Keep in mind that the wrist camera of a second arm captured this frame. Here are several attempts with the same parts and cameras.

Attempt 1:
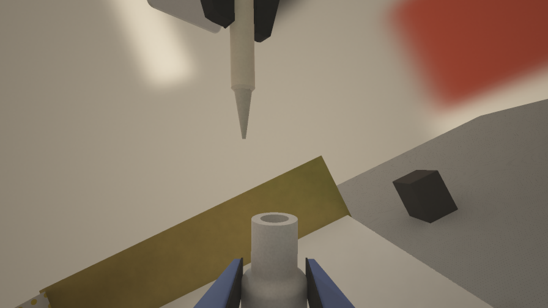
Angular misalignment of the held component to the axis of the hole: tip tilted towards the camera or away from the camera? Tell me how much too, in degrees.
Towards, 1°

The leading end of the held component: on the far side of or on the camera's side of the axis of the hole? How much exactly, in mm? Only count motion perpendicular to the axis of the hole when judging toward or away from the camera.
Camera's side, 3.1 mm

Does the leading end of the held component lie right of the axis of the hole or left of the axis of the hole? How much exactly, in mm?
Left, 11.3 mm

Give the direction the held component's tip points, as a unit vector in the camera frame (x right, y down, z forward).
[0.02, 1.00, -0.02]

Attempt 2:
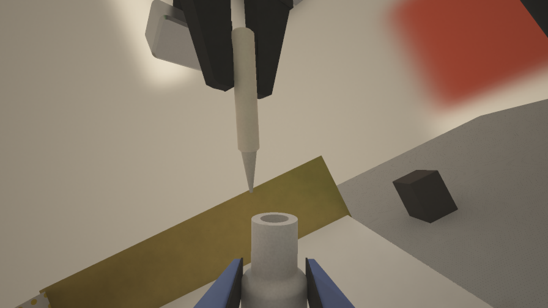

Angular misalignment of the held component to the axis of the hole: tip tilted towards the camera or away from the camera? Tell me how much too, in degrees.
Away, 10°

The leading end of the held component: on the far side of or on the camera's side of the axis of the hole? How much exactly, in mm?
Far side, 9.1 mm

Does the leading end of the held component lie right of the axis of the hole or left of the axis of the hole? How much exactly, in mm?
Left, 9.2 mm

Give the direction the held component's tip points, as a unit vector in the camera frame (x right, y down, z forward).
[0.04, 0.99, 0.15]

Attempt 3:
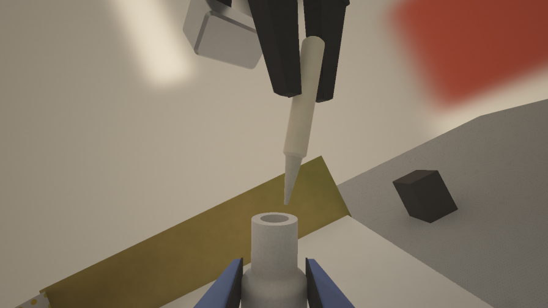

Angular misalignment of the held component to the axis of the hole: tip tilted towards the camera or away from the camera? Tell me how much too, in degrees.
Towards, 5°

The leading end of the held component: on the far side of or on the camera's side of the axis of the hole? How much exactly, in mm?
Camera's side, 4.1 mm

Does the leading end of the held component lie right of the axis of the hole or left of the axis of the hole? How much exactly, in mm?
Right, 4.1 mm

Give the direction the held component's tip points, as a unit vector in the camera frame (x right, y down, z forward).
[-0.18, 0.98, -0.10]

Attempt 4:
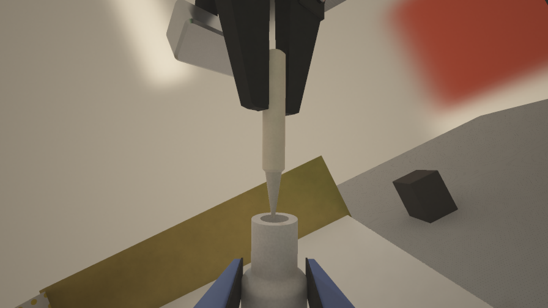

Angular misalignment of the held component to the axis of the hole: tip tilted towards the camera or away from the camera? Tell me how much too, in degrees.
0°

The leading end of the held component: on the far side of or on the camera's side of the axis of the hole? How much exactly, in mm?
Far side, 0.8 mm

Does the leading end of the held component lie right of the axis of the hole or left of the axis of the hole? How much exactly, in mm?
Left, 0.5 mm

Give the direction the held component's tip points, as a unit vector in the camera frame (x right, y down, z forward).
[-0.01, 1.00, -0.01]

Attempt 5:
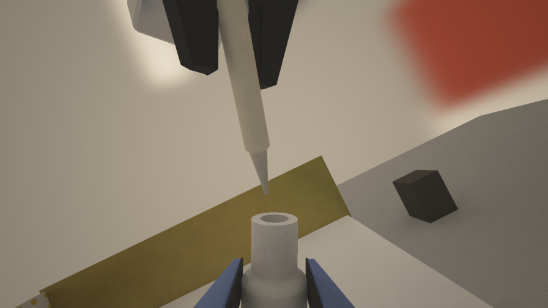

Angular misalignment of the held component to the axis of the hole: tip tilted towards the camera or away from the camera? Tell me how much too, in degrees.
Away, 19°

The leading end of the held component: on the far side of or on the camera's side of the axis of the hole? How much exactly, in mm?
Camera's side, 1.3 mm

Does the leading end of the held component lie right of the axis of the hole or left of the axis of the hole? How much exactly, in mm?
Left, 3.0 mm

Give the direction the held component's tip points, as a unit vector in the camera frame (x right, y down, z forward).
[0.16, 0.94, 0.30]

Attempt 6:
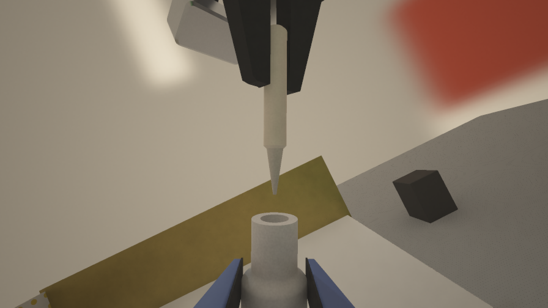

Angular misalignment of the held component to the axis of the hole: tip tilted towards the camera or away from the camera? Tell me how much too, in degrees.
0°

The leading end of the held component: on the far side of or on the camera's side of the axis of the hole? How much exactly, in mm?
0.0 mm

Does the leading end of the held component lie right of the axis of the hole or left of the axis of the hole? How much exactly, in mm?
0.0 mm

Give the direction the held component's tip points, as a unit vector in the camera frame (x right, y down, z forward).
[-0.01, 1.00, -0.02]

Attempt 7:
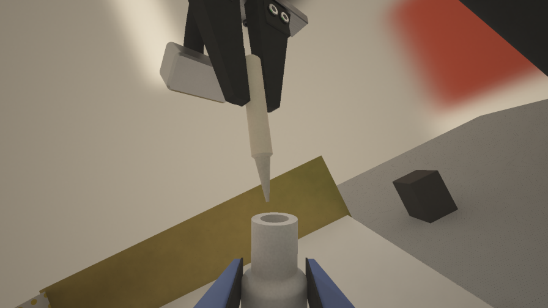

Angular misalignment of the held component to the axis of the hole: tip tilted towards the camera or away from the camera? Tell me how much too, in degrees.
Towards, 12°

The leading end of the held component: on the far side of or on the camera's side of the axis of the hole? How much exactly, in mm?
Far side, 1.3 mm

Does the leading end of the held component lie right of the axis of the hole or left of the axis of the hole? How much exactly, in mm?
Left, 2.6 mm

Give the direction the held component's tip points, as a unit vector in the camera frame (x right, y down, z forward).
[0.13, 0.97, -0.22]

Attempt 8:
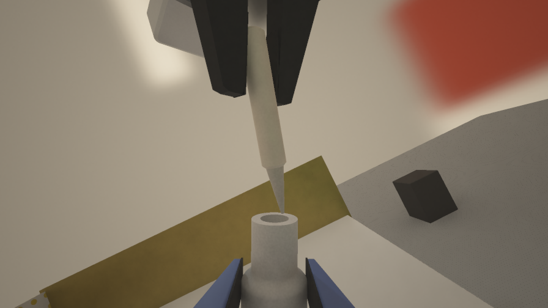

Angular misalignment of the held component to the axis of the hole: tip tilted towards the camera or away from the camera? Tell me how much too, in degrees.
Away, 9°

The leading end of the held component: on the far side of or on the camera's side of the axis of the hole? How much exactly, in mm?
Camera's side, 3.2 mm

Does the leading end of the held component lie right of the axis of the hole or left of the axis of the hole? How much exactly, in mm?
Right, 3.0 mm

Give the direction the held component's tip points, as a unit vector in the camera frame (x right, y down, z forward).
[0.17, 0.98, 0.13]
